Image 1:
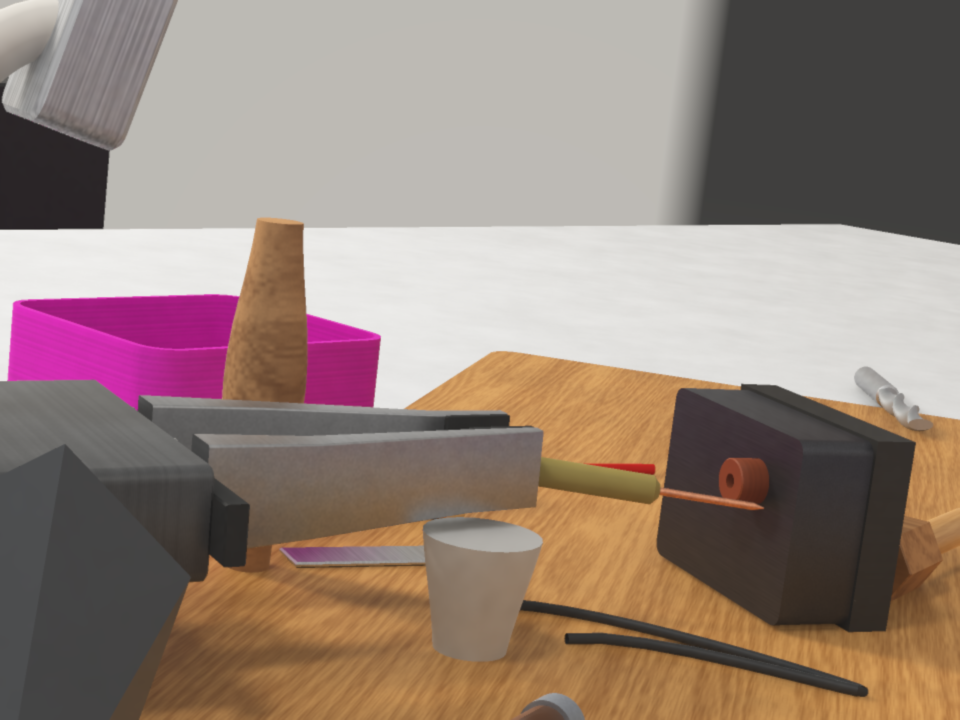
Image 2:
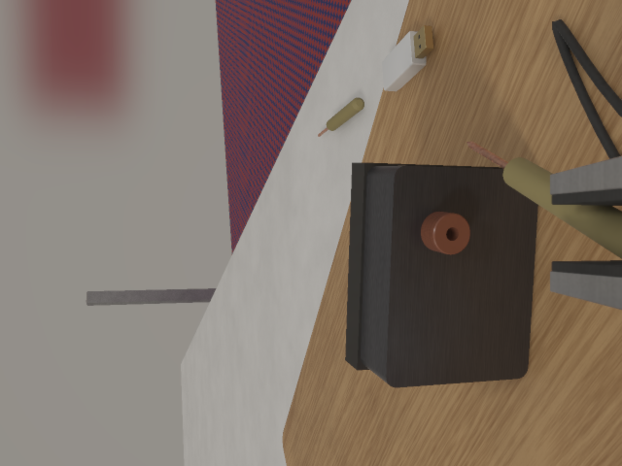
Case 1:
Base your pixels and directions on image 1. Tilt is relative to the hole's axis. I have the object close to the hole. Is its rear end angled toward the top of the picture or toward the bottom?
Top
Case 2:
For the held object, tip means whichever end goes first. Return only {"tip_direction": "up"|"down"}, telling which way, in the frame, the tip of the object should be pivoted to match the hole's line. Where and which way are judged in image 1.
{"tip_direction": "up"}
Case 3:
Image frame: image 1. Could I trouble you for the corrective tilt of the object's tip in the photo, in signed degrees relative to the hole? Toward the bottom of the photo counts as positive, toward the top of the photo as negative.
-8°
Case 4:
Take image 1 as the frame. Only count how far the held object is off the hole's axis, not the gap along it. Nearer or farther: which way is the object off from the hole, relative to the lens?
Nearer
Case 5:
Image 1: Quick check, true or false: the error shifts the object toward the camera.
True
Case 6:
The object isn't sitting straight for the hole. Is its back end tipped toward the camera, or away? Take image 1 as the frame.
Away
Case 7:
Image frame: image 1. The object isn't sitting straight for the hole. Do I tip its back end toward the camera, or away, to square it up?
Toward
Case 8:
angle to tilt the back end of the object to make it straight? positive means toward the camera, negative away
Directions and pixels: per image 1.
+15°
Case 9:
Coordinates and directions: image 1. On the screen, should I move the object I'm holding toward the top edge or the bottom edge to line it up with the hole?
top
